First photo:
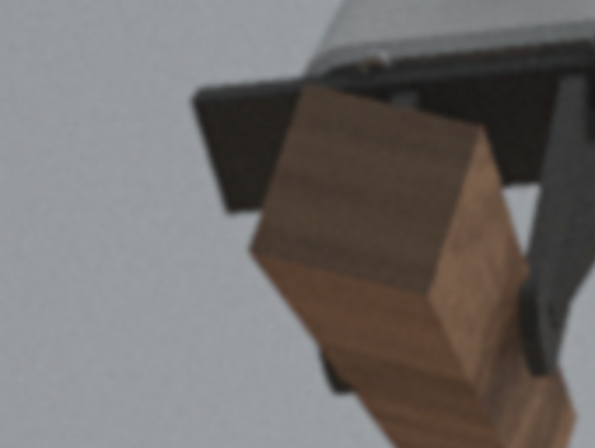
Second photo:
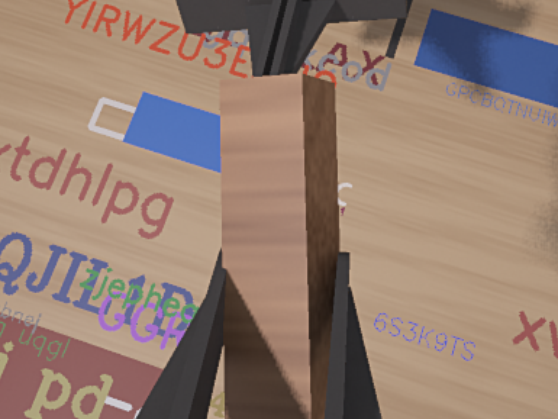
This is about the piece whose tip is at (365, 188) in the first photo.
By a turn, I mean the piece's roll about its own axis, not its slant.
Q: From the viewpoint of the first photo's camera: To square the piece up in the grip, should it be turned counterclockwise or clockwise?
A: Counterclockwise
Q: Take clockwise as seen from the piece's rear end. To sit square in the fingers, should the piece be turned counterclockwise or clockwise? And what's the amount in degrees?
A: Clockwise, 18°
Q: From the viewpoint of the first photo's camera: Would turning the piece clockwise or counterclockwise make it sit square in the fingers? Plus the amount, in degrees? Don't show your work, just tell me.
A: Counterclockwise, 18°
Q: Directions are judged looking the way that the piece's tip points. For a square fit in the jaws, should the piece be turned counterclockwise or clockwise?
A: Clockwise
